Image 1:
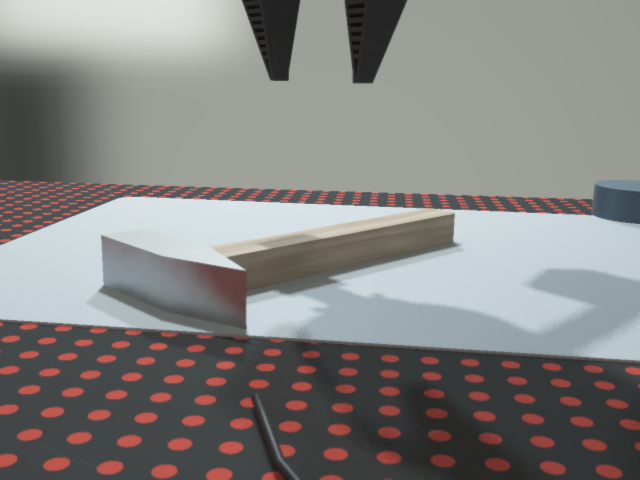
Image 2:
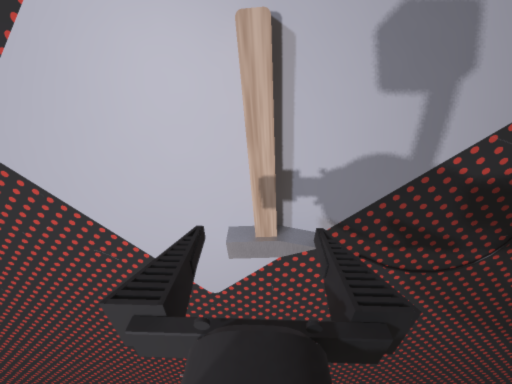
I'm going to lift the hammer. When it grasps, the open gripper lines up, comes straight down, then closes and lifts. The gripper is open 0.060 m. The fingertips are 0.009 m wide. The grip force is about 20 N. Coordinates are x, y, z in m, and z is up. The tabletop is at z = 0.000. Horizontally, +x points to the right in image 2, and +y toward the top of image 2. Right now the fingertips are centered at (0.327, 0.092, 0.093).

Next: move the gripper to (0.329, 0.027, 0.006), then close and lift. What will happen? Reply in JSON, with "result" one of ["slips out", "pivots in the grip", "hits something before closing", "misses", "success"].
{"result": "success"}

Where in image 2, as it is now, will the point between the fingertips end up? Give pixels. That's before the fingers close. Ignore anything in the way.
(262, 221)

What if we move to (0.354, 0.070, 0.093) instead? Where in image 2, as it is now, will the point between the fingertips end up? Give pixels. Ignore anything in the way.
(305, 261)

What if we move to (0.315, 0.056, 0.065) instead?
(244, 242)

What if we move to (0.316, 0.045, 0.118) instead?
(239, 323)
